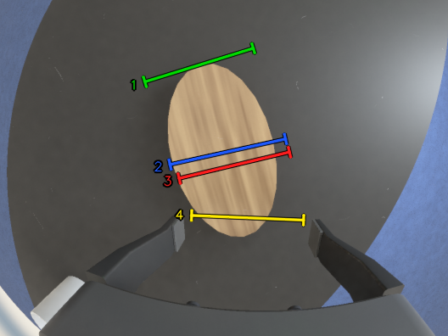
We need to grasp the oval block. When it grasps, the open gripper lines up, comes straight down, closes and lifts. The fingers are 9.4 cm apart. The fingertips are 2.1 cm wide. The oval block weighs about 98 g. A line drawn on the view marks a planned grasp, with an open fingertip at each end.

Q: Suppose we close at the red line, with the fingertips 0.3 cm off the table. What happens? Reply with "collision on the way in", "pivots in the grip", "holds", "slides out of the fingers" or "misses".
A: holds
